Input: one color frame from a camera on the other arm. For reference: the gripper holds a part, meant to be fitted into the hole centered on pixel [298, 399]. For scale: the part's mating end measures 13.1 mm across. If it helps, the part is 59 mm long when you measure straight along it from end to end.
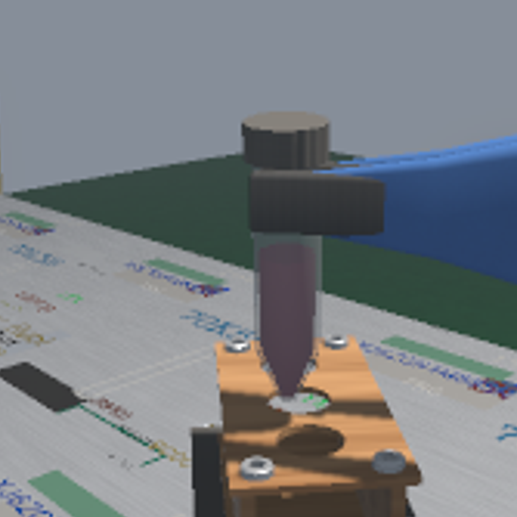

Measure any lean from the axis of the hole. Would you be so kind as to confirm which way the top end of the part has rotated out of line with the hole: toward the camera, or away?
Toward

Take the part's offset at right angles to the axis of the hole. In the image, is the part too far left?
Yes

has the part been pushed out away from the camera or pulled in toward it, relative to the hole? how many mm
pulled in toward the camera, 9.7 mm
